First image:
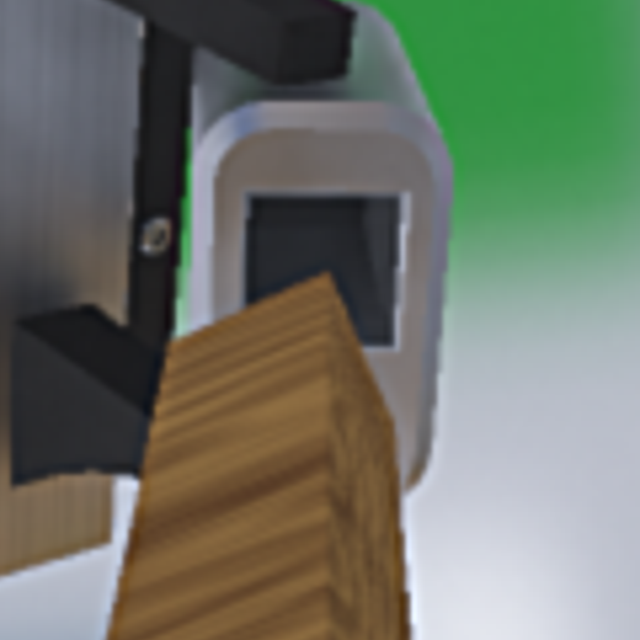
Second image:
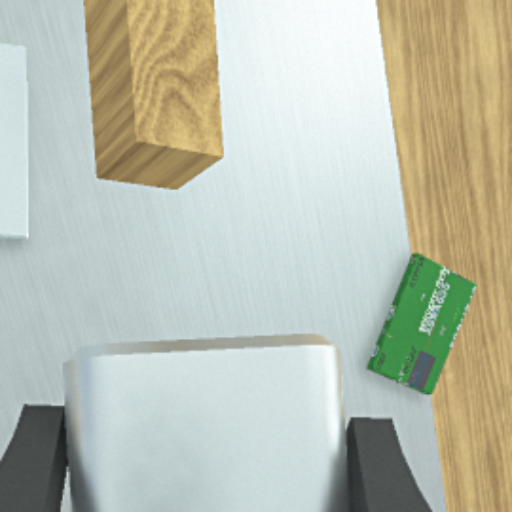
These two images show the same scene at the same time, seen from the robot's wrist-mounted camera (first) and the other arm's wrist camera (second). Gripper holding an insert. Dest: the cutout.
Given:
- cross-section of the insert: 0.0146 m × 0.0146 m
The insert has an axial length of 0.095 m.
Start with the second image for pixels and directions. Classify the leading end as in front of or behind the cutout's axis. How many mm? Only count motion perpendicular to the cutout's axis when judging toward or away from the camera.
In front, 4.8 mm
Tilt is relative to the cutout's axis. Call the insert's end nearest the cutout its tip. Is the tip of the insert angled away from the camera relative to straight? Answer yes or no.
yes
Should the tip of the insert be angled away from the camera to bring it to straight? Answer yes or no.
no
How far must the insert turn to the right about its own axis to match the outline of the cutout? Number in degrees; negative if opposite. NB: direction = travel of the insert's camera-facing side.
-26
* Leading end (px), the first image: [283, 383]
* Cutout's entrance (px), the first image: [322, 272]
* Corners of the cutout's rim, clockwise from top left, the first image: [247, 194], [403, 196], [393, 347], [244, 345]
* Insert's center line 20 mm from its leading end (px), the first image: [278, 476]
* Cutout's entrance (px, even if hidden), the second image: [164, 353]
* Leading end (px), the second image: [158, 167]
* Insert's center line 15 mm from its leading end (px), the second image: [151, 68]
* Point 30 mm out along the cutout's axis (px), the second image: [152, 168]
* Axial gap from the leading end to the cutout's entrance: 27.9 mm
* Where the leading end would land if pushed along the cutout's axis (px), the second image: [170, 347]
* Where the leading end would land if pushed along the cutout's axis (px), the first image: [273, 280]
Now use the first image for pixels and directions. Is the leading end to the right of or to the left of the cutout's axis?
Left
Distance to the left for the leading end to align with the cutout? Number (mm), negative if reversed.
-4.9
